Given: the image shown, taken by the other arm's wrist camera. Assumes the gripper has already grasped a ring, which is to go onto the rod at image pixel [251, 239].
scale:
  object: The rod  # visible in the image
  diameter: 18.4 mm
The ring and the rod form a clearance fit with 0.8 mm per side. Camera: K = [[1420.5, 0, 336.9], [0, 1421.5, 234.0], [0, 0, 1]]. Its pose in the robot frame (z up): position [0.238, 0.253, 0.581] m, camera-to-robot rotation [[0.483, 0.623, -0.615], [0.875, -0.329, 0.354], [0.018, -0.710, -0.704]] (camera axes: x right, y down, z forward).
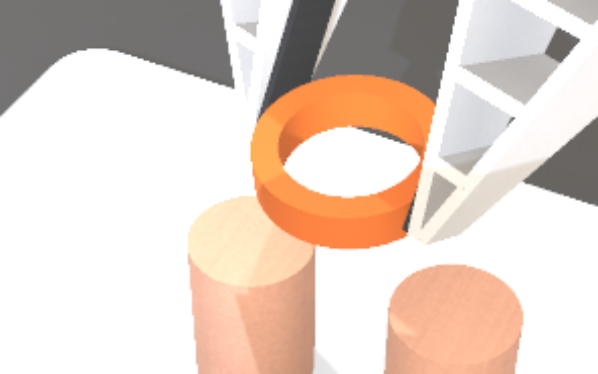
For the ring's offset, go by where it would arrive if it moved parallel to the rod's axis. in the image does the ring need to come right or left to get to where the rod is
left
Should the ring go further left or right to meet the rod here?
left
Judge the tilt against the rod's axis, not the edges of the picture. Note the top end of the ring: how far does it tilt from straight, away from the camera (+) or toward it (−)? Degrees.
-4°
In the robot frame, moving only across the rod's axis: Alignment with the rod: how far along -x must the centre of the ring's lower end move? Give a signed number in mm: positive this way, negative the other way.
4.2
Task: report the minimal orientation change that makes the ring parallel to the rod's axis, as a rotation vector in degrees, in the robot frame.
[-5, -1, 0]
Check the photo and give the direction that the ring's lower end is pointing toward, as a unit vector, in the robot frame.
[-0.02, 0.09, -1.00]
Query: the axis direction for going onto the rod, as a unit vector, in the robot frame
[0.00, 0.00, -1.00]
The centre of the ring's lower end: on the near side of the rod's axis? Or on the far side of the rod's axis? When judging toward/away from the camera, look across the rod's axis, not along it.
far side
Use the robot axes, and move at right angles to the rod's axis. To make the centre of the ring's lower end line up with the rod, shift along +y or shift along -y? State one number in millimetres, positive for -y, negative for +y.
13.9
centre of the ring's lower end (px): [352, 176]
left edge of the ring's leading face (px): [254, 181]
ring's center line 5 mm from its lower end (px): [351, 151]
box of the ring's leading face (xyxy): [254, 108, 451, 250]
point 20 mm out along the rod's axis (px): [247, 132]
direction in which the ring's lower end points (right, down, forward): [0.05, 0.66, 0.75]
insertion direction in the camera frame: [-0.02, 0.71, 0.70]
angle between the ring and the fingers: 28°
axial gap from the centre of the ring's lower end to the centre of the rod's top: 9.6 mm
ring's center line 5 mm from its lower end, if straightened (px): [353, 149]
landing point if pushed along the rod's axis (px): [351, 226]
